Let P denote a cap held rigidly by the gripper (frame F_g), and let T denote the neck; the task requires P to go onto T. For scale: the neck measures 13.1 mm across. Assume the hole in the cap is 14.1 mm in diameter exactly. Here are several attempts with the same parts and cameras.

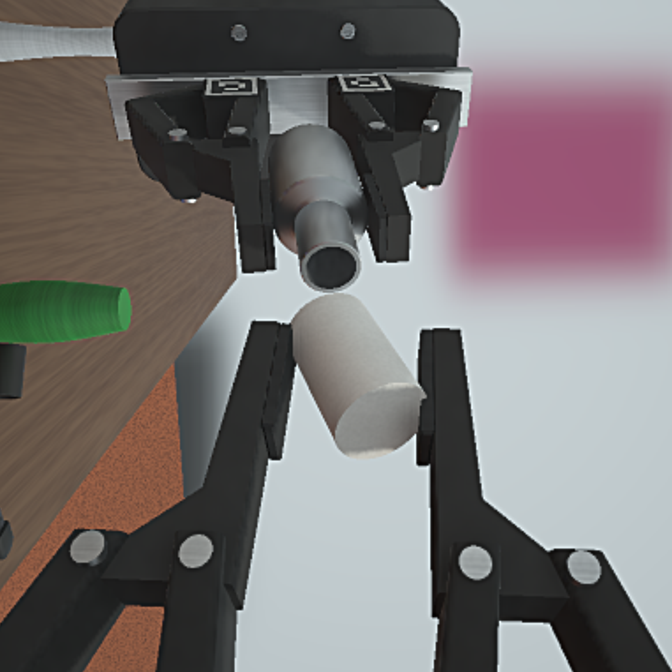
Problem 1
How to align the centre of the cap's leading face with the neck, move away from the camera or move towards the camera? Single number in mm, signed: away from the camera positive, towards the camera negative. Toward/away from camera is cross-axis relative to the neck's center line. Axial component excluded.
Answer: -6
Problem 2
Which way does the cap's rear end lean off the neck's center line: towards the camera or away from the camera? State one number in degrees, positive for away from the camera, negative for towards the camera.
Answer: 2
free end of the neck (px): [331, 268]
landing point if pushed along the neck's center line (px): [321, 293]
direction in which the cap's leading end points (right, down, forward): [-0.41, -0.54, 0.74]

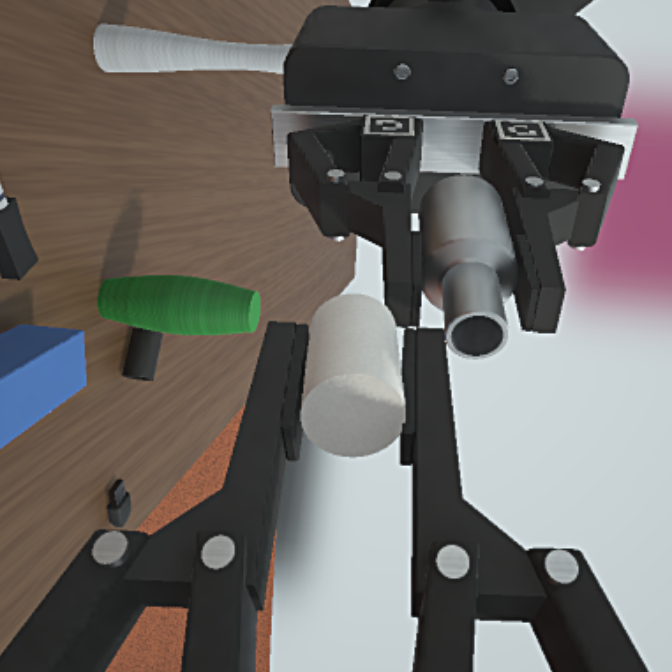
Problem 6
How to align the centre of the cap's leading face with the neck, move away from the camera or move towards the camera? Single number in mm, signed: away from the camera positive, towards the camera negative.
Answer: 3
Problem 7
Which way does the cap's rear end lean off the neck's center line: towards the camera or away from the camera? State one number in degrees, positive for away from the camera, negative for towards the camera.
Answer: -8
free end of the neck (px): [477, 336]
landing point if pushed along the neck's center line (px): [353, 325]
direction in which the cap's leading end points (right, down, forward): [-0.05, -0.46, 0.89]

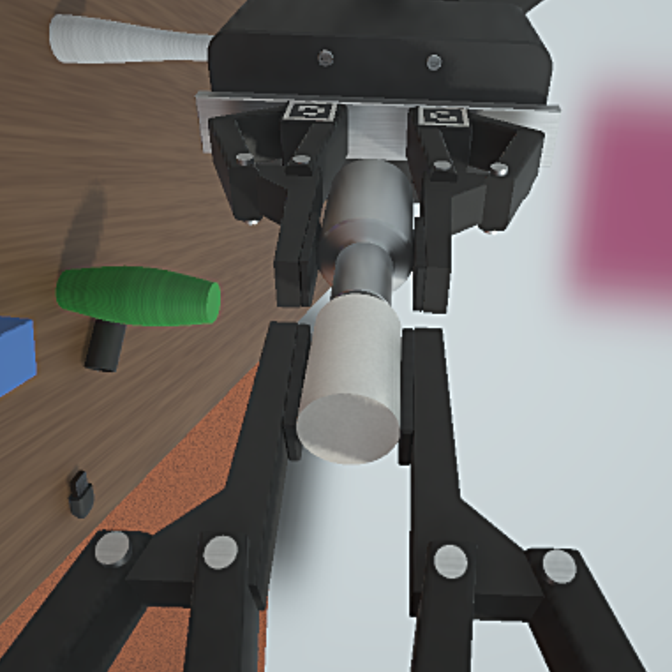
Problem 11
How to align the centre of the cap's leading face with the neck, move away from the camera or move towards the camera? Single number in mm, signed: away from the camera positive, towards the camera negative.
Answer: 0
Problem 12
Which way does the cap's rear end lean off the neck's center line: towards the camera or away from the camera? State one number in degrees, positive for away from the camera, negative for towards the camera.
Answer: 0
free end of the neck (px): [359, 315]
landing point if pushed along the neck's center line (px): [359, 315]
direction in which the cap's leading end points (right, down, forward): [0.02, -0.58, 0.81]

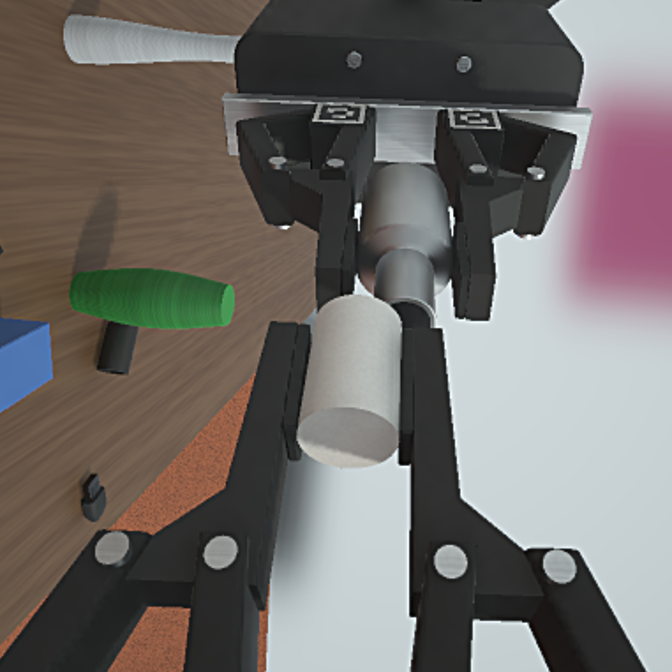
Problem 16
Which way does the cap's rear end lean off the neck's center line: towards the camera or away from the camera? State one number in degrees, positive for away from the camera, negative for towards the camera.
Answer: 6
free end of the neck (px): [404, 323]
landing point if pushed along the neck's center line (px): [359, 321]
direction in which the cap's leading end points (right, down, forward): [0.03, -0.66, 0.75]

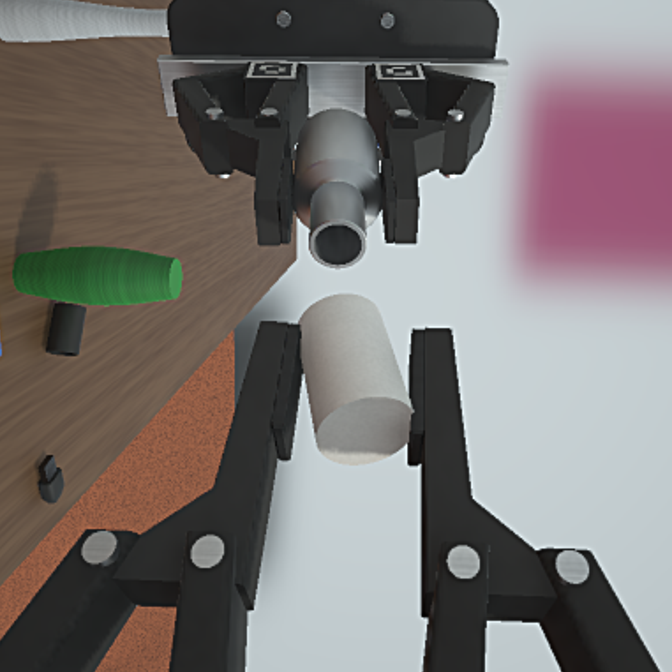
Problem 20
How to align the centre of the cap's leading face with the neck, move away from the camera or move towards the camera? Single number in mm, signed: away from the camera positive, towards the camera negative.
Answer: -5
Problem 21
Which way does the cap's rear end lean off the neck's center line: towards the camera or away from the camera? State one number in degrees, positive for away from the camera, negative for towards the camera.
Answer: 2
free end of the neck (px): [337, 245]
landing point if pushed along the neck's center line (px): [339, 264]
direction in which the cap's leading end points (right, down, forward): [-0.22, -0.61, 0.76]

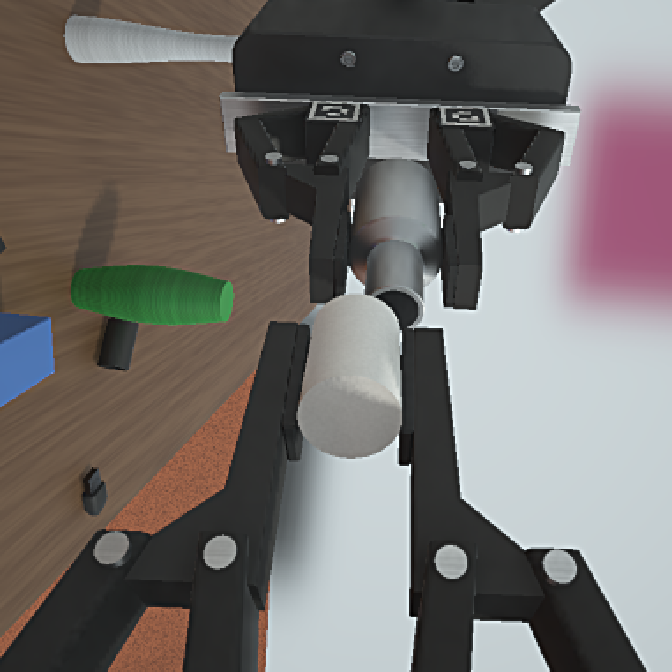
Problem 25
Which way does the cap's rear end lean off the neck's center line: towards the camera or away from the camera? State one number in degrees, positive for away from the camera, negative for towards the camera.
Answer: -7
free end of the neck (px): [393, 311]
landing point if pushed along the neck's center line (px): [358, 308]
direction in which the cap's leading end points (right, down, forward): [0.00, -0.47, 0.88]

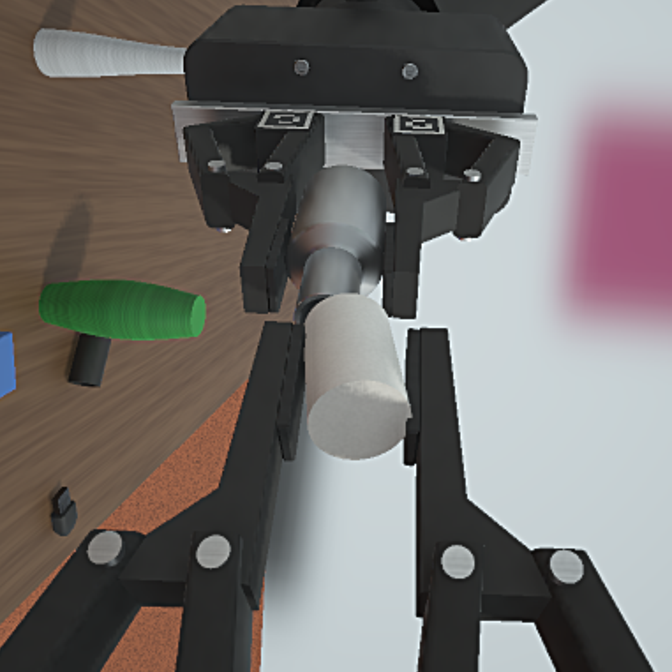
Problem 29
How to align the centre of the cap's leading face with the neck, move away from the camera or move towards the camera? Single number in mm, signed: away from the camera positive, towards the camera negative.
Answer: 0
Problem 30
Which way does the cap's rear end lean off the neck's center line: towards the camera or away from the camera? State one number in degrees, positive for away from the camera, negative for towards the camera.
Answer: -5
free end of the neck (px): [325, 319]
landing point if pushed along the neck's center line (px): [347, 322]
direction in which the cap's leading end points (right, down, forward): [-0.13, -0.51, 0.85]

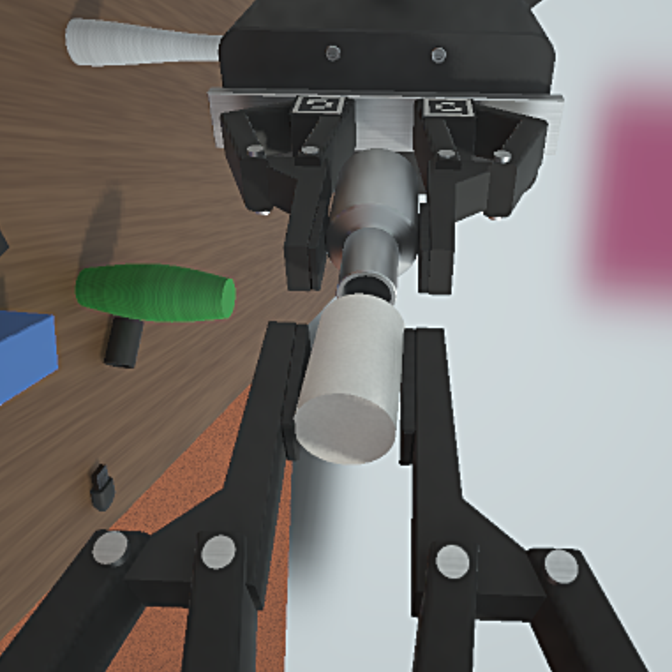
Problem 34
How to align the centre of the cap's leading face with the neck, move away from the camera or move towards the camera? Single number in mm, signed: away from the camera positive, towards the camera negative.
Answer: 0
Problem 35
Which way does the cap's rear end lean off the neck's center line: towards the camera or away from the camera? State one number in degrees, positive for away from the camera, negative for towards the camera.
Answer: 0
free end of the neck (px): [366, 296]
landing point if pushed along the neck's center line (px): [365, 296]
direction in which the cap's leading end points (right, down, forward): [0.08, -0.58, 0.81]
